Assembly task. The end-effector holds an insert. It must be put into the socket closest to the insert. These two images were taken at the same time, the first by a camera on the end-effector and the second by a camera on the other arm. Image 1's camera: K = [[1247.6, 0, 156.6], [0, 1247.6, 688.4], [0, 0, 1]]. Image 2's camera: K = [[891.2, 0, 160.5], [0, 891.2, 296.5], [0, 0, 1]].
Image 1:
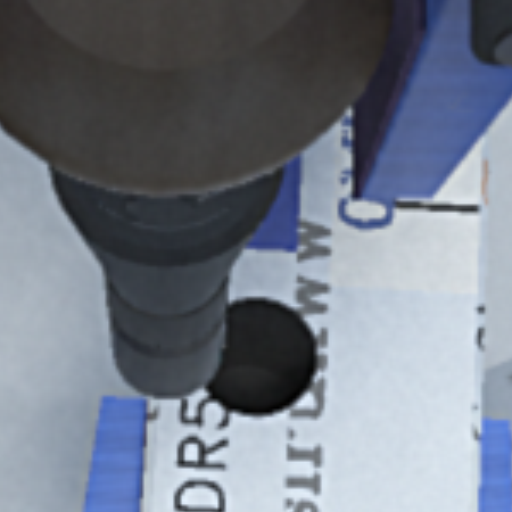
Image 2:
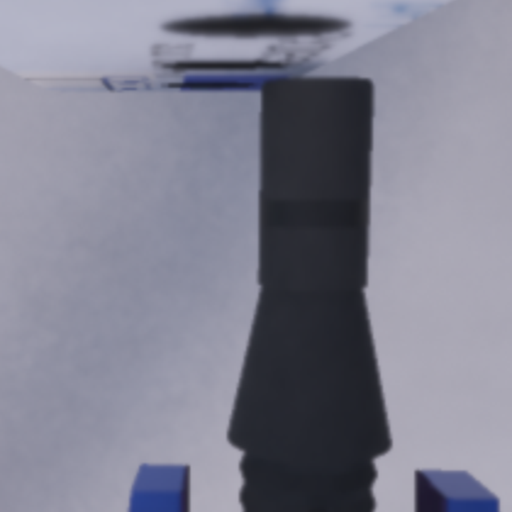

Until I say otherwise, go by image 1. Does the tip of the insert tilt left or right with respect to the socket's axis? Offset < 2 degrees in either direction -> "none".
none
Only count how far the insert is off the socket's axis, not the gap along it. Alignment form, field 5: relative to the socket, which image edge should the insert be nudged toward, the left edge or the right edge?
Right edge
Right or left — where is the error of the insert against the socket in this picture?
Left
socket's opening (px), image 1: [256, 356]
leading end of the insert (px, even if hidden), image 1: [167, 348]
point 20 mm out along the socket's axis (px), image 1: [270, 281]
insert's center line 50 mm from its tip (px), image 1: [166, 102]
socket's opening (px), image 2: [225, 65]
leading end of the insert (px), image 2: [317, 81]
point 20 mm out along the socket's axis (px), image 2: [223, 238]
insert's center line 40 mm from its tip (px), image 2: [308, 417]
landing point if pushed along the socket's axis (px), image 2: [317, 65]
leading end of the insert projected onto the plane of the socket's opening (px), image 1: [167, 354]
